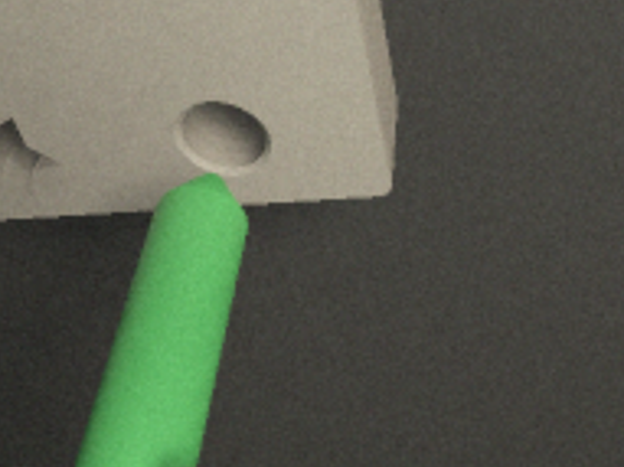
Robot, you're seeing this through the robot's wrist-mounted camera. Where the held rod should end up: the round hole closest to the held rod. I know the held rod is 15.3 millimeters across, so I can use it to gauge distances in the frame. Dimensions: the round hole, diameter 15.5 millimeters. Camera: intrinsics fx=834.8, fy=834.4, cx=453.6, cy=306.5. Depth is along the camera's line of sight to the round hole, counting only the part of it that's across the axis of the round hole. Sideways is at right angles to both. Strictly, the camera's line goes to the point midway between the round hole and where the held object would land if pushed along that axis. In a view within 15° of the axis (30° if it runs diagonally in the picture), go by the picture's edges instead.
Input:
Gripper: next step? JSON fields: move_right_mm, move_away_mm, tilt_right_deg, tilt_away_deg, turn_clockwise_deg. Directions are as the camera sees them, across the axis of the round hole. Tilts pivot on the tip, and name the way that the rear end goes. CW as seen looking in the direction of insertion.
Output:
{"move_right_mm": 0.1, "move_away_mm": 0.0, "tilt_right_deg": 0, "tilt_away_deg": 0, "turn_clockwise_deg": 0}
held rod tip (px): (211, 181)
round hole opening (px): (223, 140)
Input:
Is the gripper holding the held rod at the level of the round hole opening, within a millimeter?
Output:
no
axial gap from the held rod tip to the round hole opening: 11.1 mm
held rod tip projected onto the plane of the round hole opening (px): (222, 140)
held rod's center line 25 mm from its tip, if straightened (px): (183, 290)
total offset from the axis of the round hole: 0.1 mm
